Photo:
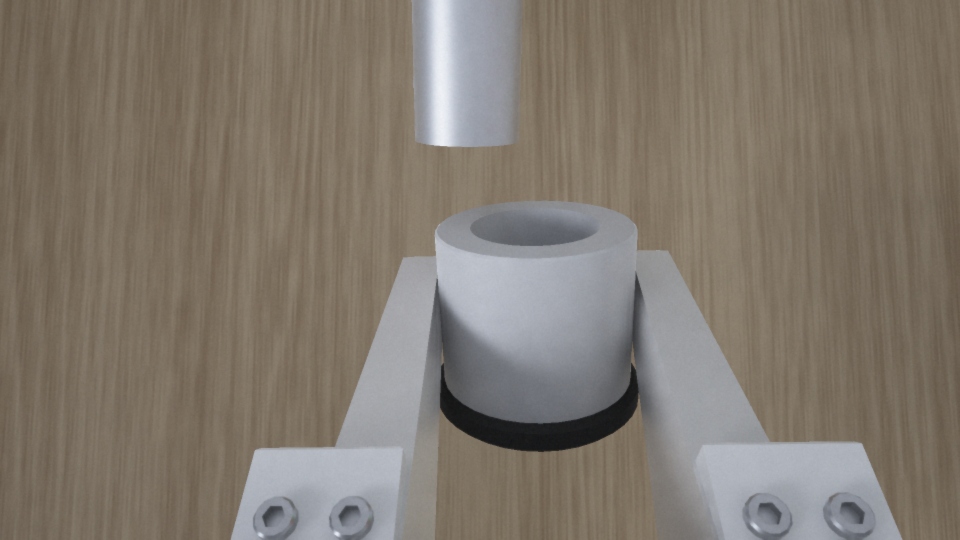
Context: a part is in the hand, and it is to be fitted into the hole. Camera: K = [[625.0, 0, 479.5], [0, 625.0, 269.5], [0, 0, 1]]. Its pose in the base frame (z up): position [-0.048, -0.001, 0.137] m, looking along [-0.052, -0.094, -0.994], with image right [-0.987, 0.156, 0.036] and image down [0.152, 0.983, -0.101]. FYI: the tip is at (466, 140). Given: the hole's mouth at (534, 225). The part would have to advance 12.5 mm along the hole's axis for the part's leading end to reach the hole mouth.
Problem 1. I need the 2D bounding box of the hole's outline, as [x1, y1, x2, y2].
[470, 208, 600, 246]

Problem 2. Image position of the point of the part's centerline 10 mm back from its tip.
(467, 78)

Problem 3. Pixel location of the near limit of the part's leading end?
(464, 146)

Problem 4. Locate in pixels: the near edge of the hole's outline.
(538, 245)

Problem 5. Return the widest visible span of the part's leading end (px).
103

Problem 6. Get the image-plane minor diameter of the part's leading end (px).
12

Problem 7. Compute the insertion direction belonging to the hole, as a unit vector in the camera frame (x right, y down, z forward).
[0.04, 0.93, 0.35]

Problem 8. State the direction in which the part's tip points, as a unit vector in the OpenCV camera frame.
[-0.01, 0.95, 0.31]

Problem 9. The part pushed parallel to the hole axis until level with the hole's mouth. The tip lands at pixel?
(470, 212)

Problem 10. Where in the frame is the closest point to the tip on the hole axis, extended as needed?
(533, 147)

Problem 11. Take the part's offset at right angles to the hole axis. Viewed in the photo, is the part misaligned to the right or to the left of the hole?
Left

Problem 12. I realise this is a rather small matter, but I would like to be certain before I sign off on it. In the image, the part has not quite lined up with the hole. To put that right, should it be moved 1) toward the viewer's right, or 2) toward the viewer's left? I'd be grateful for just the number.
1

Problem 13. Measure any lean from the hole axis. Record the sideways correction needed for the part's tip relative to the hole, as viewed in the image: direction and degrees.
Right, 3°

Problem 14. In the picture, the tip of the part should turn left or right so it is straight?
right

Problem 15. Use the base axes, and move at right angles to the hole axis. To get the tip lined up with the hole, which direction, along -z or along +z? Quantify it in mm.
9.2 mm +z

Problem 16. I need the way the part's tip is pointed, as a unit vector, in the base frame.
[0.14, 0.90, -0.41]

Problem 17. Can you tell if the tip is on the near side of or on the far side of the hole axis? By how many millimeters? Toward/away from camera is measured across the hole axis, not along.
9.4 mm to the far side

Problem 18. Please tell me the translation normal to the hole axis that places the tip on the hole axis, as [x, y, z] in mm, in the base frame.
[-9.4, 5.5, 9.2]

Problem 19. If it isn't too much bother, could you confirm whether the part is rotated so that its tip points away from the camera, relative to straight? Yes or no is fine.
No

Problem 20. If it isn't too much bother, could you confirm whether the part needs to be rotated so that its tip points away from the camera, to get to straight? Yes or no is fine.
Yes
